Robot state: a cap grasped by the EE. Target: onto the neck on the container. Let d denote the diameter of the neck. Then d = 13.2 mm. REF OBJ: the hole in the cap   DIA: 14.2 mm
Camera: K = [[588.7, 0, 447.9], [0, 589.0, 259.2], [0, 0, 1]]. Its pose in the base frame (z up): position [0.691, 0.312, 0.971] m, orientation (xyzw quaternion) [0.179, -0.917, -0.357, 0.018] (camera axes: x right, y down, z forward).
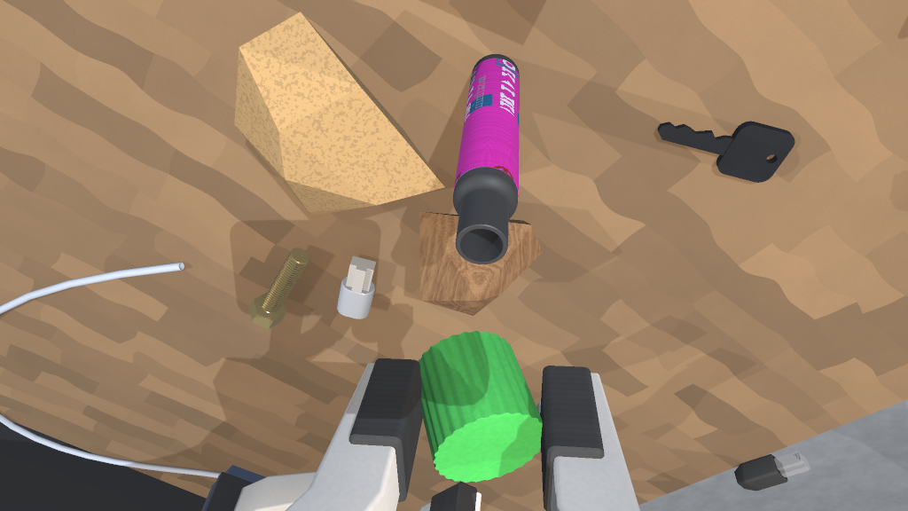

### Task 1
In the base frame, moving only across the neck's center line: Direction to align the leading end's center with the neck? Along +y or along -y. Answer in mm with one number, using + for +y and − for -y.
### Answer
5
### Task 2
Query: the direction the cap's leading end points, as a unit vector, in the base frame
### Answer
[0.29, 0.13, -0.95]
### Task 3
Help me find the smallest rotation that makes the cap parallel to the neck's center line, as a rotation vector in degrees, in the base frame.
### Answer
[-8, 17, 0]
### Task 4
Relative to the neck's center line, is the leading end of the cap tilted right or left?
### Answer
left
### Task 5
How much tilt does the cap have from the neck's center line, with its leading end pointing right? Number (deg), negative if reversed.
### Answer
-18.7
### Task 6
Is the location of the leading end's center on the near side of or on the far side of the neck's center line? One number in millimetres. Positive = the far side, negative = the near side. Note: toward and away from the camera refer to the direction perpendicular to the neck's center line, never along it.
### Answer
-6
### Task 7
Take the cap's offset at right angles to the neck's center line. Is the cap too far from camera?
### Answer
No
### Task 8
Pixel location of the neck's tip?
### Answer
(481, 245)
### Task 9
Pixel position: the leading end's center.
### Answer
(464, 367)
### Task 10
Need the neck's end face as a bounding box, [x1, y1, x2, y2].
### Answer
[455, 224, 507, 265]
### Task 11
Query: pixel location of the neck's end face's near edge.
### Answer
(483, 225)
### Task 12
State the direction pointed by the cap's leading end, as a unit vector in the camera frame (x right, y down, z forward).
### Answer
[-0.23, -0.63, 0.74]
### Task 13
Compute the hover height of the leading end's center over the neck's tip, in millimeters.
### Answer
43 mm
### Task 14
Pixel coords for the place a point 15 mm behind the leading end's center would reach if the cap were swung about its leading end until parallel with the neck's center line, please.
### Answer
(457, 437)
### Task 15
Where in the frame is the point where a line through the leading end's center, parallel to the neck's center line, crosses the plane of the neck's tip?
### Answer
(477, 226)
